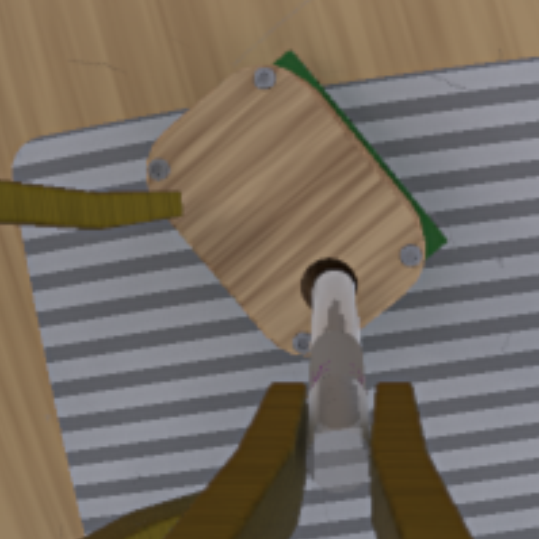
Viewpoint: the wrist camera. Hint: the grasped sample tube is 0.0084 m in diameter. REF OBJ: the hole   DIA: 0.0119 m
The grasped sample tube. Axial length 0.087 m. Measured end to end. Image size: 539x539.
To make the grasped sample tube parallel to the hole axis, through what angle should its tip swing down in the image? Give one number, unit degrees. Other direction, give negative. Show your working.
Tip at [334, 290]
50 mm back along its center line: [336, 367]
If it were straight, that would be at [314, 334]
The difference has a component of 34.0 px down in the image
At about 6.34 px/mm, that's 34.0 / 6.34 = 5.4 mm
Its back end leans asin(5.4 / 50) = 6° that way, so its tip points up in the image
=> 6
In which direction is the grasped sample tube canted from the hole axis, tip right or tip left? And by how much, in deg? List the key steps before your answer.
Tip at [334, 290]
50 mm back along its center line: [336, 367]
If it were straight, that would be at [314, 334]
The difference has a component of 20.8 px right
At about 6.43 px/mm, that's 20.8 / 6.43 = 3.2 mm
Its back end leans asin(3.2 / 50) = 4° that way, so its tip points left
=> 4 degrees left
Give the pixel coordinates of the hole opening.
[329, 286]
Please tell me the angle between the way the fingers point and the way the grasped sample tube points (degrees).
10
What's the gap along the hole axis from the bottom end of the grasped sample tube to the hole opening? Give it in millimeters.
Unclear when looking along the axis: probably 0 to 11 mm. A look from the side would help.
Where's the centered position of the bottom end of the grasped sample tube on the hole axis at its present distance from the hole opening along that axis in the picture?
[327, 290]
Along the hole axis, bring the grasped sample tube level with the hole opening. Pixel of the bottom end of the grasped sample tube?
[335, 286]
